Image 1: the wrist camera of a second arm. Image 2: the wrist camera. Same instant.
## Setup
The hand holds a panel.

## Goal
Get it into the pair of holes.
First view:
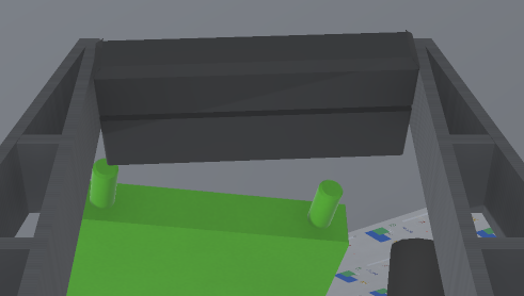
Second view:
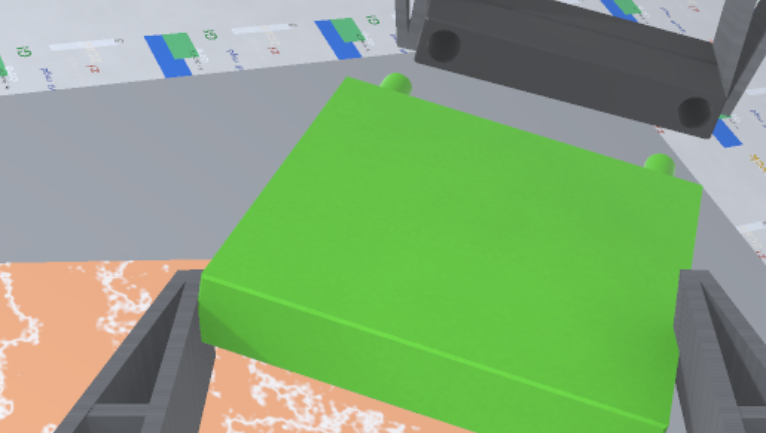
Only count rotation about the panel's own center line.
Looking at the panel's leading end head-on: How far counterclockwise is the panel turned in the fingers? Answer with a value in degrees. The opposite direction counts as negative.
12.7

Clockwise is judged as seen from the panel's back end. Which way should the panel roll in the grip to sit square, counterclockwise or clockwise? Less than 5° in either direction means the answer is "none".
Counterclockwise
